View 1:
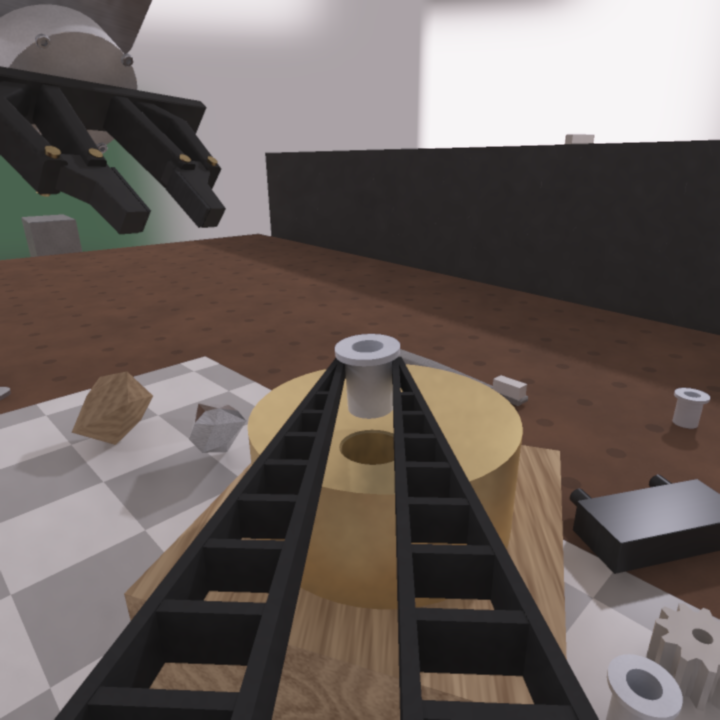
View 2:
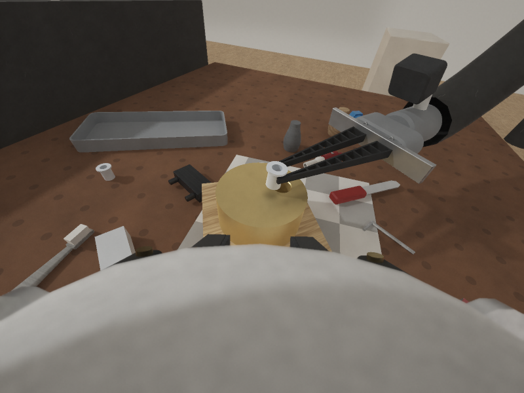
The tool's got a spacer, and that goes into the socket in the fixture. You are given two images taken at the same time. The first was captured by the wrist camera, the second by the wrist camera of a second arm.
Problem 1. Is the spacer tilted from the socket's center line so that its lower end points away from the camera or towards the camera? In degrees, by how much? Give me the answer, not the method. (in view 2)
0°

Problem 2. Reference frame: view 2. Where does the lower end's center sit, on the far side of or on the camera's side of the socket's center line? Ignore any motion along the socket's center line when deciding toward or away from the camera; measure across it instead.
Camera's side

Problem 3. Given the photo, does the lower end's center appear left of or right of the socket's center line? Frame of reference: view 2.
Left

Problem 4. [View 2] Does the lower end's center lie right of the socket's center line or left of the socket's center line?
Left
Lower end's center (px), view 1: (370, 406)
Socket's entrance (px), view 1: (372, 446)
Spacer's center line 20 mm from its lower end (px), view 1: (367, 346)
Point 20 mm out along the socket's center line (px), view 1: (372, 383)
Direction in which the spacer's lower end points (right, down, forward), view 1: [0.06, 0.91, 0.41]
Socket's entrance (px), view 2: (282, 185)
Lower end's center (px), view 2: (273, 184)
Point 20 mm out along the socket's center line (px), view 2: (285, 169)
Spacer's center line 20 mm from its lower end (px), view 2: (277, 168)
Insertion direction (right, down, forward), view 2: [-0.07, 0.70, 0.71]
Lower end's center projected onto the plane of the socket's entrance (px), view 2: (272, 189)
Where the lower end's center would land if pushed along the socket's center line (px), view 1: (370, 426)
